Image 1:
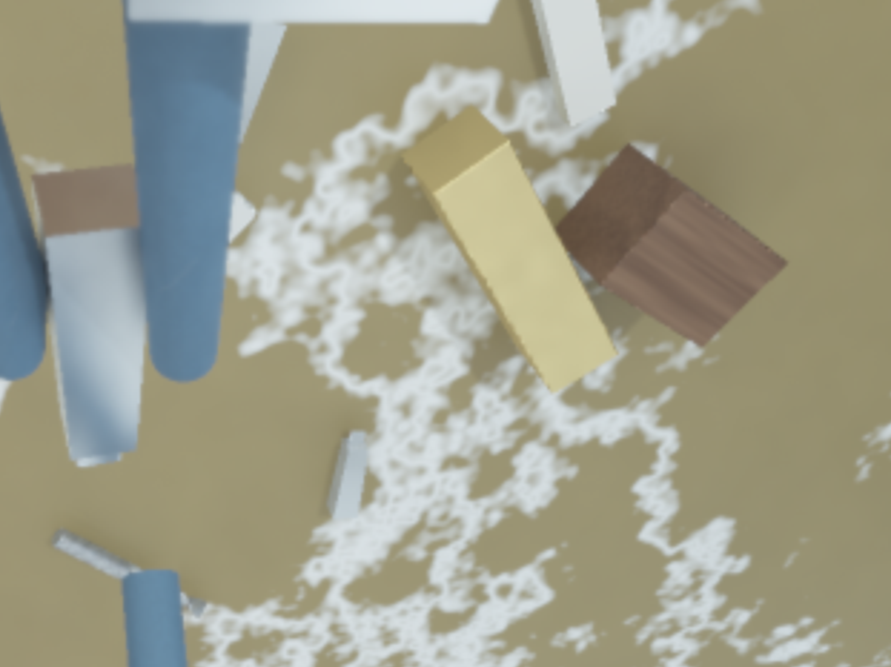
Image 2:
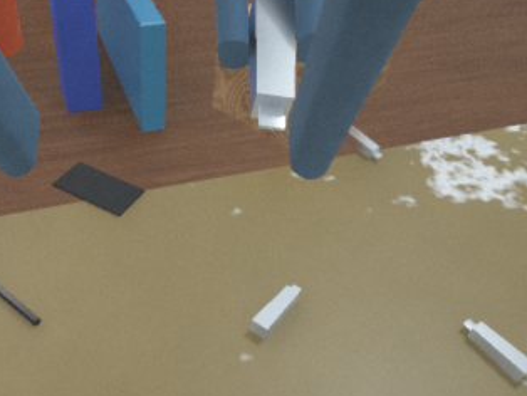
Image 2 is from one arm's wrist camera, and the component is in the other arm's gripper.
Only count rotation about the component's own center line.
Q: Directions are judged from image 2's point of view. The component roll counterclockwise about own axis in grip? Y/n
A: no
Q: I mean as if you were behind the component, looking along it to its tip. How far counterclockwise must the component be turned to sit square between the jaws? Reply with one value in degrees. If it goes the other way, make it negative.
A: -14
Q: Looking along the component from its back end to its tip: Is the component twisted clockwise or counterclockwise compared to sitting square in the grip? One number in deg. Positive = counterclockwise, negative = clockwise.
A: 14
